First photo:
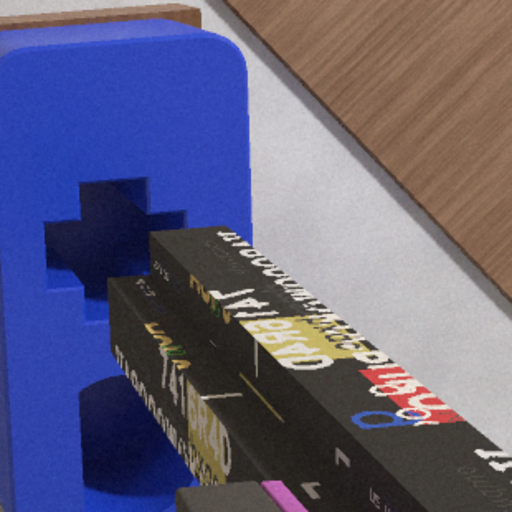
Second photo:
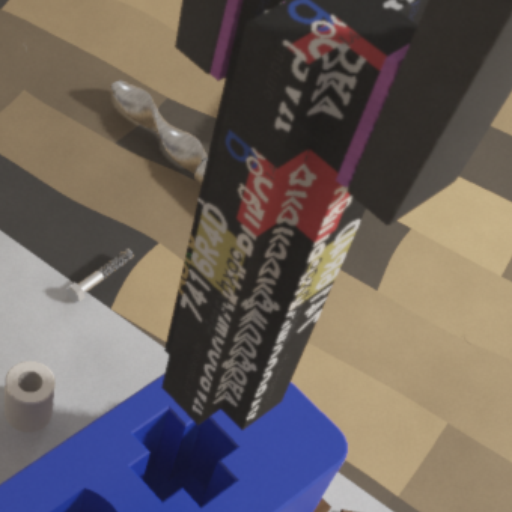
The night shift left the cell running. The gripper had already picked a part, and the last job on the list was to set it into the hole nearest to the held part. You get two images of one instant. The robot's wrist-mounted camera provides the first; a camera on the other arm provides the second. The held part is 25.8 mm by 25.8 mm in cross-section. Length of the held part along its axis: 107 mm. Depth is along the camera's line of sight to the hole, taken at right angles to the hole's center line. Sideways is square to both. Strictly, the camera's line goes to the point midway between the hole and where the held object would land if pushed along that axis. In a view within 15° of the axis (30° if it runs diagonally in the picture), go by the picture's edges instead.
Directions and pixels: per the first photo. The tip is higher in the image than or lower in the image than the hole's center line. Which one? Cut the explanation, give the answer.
Higher
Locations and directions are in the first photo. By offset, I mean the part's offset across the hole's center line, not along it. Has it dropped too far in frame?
No
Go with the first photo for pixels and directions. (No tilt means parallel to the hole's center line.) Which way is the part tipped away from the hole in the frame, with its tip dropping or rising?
rising
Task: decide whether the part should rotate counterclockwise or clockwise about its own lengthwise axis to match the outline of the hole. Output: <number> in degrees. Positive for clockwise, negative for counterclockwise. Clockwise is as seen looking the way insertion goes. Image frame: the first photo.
0
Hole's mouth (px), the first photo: (116, 251)
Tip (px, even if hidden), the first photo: (188, 306)
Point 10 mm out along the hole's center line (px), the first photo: (127, 263)
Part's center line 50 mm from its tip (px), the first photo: (292, 419)
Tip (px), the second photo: (221, 377)
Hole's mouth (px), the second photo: (184, 455)
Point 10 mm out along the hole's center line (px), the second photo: (190, 438)
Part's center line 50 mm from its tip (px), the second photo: (264, 244)
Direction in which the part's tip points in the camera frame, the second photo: [0.00, 0.53, 0.85]
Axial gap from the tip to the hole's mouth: 43 mm
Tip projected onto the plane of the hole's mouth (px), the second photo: (192, 462)
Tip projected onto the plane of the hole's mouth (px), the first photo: (129, 247)
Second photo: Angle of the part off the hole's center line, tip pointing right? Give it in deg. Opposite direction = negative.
1
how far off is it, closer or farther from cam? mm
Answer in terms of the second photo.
closer, 1 mm
